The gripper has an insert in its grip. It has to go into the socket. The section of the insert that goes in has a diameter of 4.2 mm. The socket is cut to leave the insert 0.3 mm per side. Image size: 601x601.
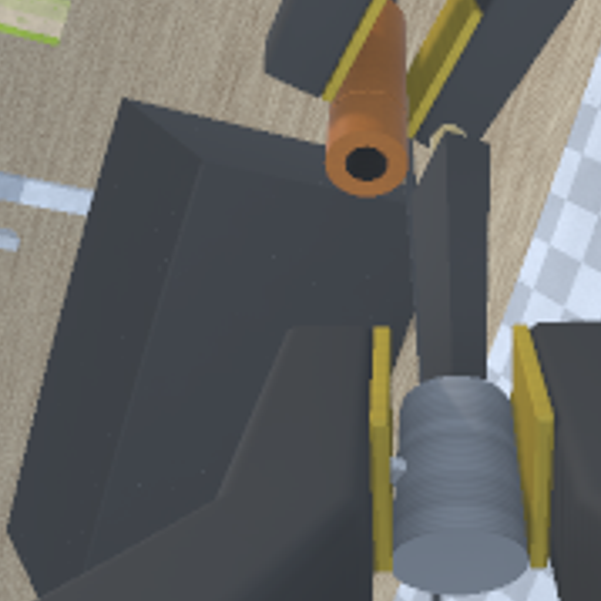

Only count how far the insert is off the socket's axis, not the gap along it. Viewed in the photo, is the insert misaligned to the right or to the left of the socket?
Right
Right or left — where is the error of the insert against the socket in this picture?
Right
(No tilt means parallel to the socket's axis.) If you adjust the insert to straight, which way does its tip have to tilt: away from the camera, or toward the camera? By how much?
Away from the camera, 3 degrees
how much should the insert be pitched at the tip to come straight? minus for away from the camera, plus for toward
-3°
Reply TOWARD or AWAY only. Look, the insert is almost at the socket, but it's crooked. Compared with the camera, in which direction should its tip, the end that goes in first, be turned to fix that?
AWAY
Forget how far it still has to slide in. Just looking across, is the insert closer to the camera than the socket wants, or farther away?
closer
